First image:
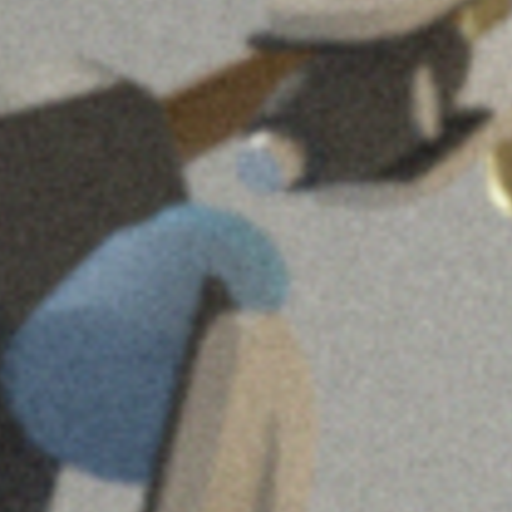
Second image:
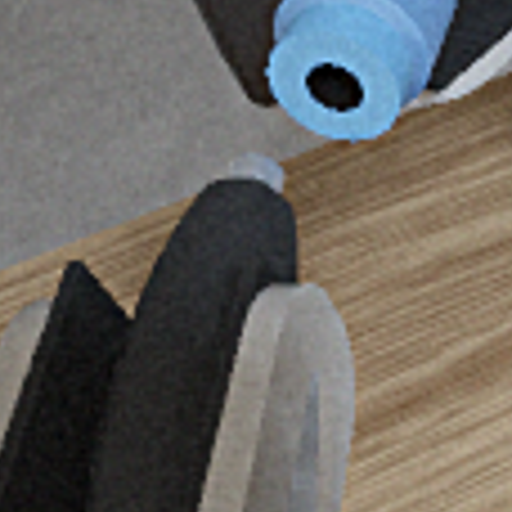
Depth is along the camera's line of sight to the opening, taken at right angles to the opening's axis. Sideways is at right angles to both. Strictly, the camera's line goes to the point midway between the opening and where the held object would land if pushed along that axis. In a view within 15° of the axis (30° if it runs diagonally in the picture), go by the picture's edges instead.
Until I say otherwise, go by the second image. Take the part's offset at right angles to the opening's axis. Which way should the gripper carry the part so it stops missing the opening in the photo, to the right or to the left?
It should carry it to the right.
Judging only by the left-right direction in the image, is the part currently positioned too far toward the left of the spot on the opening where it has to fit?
Yes
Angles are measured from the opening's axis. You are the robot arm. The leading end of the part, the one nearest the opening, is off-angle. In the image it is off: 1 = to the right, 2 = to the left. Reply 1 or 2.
2
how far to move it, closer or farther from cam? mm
closer, 4.2 mm
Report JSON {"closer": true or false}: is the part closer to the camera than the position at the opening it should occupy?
{"closer": false}
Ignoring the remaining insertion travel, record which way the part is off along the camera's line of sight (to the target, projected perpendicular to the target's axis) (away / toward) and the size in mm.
Away, 4.2 mm
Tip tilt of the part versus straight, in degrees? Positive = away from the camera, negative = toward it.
-7°
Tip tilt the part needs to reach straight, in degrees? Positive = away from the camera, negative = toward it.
+7°
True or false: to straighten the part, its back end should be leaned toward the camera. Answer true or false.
true
